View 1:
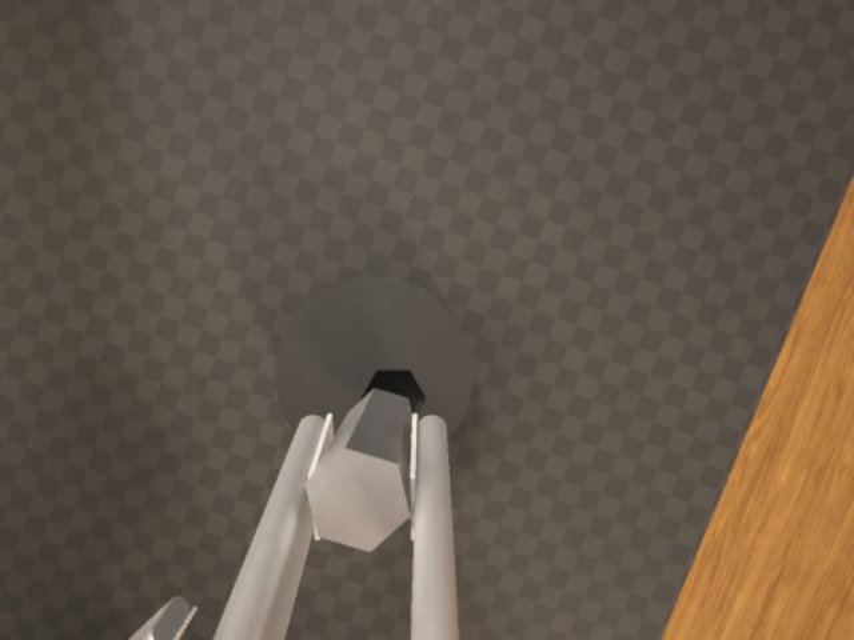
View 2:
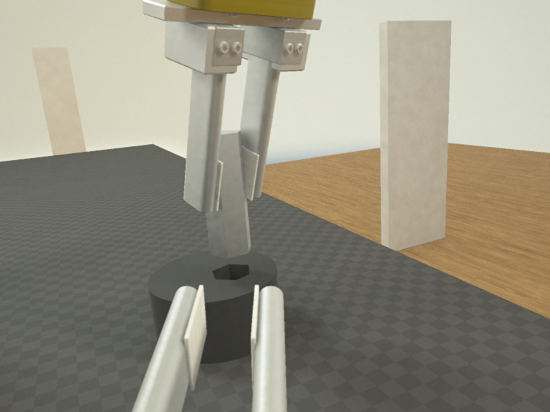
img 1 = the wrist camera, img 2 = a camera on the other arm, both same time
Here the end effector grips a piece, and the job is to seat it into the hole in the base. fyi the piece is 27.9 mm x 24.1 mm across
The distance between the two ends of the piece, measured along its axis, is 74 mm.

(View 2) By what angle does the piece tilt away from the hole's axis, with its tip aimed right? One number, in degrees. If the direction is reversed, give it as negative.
0
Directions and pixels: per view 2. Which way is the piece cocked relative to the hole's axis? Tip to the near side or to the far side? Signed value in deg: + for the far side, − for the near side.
0
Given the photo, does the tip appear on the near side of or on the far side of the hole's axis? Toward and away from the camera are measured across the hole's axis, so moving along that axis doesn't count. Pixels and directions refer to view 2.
near side
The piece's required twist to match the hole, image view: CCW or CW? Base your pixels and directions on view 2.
CCW
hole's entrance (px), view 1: (393,398)
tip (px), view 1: (382,421)
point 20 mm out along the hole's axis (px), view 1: (390,410)
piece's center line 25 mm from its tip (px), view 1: (376,441)
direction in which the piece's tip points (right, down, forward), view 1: [0.00, -0.07, 1.00]
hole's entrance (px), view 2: (232,271)
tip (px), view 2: (231,250)
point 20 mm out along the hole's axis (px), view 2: (229,243)
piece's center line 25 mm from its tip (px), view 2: (227,212)
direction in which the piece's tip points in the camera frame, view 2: [0.07, 0.96, 0.26]
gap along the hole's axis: 17.6 mm
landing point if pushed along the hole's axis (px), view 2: (233,275)
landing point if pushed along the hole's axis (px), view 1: (386,410)
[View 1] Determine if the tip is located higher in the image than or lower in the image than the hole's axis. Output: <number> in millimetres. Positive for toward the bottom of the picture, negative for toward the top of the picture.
+5.4
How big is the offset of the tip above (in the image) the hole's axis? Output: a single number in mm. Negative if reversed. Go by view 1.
-5.4
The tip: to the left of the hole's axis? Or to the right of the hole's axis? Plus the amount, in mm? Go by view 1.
3.2 mm left
